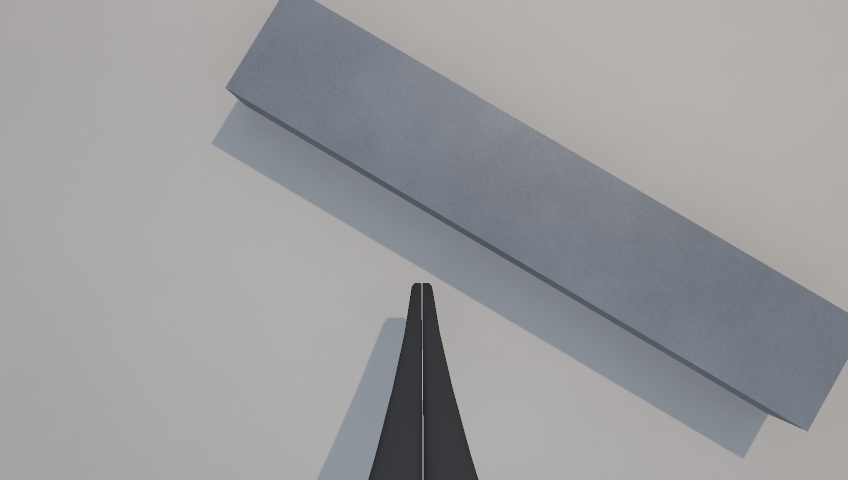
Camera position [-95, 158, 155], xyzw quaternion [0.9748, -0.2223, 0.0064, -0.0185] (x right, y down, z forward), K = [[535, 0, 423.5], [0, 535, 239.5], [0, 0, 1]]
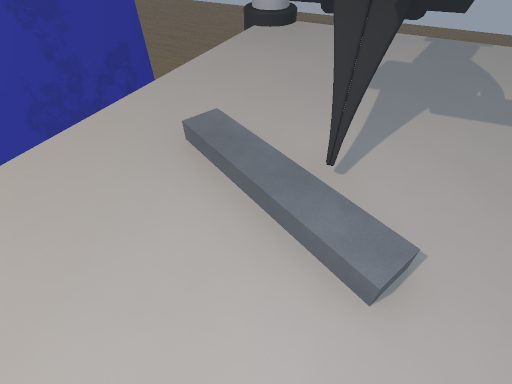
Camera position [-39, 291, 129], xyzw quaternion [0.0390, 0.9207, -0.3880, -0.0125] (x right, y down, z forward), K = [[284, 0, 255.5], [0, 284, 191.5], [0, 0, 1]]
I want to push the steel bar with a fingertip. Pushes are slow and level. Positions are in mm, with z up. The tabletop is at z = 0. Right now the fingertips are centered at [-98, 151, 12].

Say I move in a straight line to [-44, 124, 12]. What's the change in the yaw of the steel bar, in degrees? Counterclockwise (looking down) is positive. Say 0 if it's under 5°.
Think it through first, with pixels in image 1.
The push goes from [421, 291] to [648, 294].
In image 1, it goes mostly right.
The center of mass is at [537, 208].
The push's line passes below the center of mass.
Pushing right, below the center of mass, turns it counterclockwise.
Answer: 8

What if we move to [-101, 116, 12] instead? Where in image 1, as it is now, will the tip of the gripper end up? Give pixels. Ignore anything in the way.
[467, 415]

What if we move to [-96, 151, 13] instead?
[429, 287]

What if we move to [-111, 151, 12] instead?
[377, 312]

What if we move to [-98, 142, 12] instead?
[435, 320]
